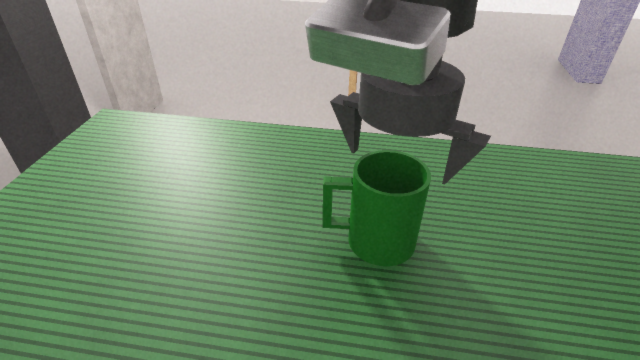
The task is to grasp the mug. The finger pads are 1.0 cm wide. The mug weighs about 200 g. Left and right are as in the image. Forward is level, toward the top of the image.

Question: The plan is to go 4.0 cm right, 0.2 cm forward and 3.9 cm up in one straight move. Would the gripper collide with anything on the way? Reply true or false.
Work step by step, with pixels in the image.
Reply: Path of the gripper's tip: (397, 165) to (446, 130)
Height above the table: 8.5 cm to 12.4 cm
Nothing is in the way.
Answer: false
